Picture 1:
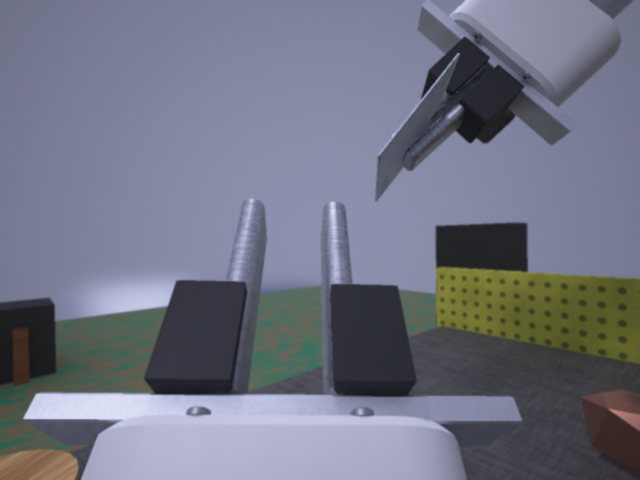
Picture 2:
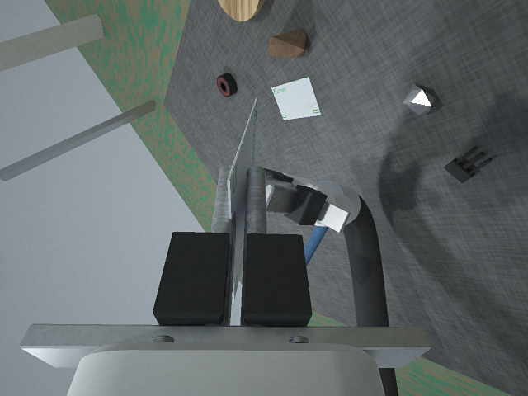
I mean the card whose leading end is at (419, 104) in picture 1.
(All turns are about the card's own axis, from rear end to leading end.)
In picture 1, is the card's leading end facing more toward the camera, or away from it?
toward
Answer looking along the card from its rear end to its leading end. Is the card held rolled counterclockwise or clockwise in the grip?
clockwise
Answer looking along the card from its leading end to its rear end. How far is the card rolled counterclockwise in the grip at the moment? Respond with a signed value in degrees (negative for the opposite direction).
9
